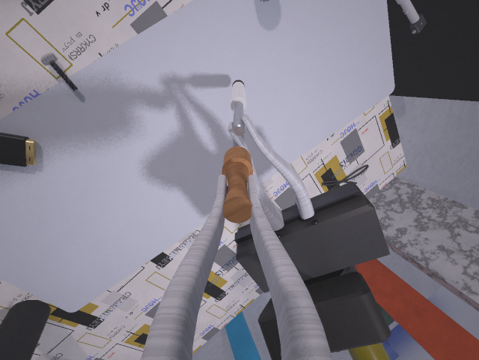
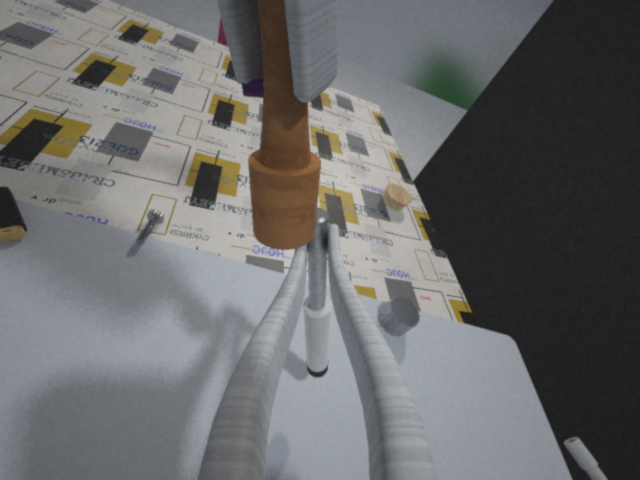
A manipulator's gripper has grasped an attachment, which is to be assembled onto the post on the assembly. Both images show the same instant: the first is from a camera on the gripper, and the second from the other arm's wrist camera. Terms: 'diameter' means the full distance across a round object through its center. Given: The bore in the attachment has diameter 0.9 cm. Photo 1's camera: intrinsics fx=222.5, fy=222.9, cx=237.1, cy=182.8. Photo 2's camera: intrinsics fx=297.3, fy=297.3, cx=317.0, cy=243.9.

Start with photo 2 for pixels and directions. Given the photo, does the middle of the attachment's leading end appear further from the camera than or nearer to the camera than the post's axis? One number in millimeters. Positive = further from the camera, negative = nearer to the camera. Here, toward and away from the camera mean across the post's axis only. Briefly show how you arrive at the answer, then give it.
Photo 2: leading end at (284, 230), post at (317, 213)
Photo 1: leading end at (237, 159), post at (239, 131)
Let g be the gap along the axis, d the offset away from photo 2's camera, and s the offset to the right in photo 2
s ≈ -11.5 mm
In photo 2 it looks -5.6 mm out along the axis: 0.76 g + 0.65 d + 0.04 s = -5.6
In photo 1 it looks 19.5 mm out along the axis: 0.37 g - 0.78 d - 0.51 s = 19.5
Solving: g = 5.8 mm, d = -14.7 mm
Answer: -14.7

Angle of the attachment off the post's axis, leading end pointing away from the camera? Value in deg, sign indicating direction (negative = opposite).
-7

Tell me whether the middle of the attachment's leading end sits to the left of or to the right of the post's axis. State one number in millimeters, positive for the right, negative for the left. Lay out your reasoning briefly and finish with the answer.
Leading end at (284, 230), post at (317, 213)
Gap along the axis ≈ 5.9 mm
Pushed straight on, it lands at (285, 243)
Its miss has a component of 33.0 px to the left
Scale that way ≈ 2.87 px/mm
Offset = 33.0 / 2.87 = 11.5 mm
Answer: -11.5

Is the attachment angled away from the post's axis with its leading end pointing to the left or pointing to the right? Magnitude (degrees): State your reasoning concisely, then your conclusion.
Leading end at (284, 230)
50 mm back along its center line: (286, 39)
If it were straight, that would be at (263, 44)
The difference has a component of 21.4 px to the right
At about 4.97 px/mm, that's 21.4 / 4.97 = 4.3 mm
Its back end leans asin(4.3 / 50) = 5° that way, so its leading end points to the left
Answer: left, 5°
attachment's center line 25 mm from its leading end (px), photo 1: (237, 173)
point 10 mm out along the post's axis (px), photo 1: (239, 136)
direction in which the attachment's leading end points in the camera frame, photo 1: [0.00, -0.44, 0.90]
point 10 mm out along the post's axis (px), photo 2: (317, 190)
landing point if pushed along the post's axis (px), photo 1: (237, 155)

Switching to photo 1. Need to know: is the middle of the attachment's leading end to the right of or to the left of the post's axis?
left

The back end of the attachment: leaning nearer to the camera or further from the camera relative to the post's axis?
nearer

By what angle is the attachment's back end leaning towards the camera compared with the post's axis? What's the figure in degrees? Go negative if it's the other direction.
9
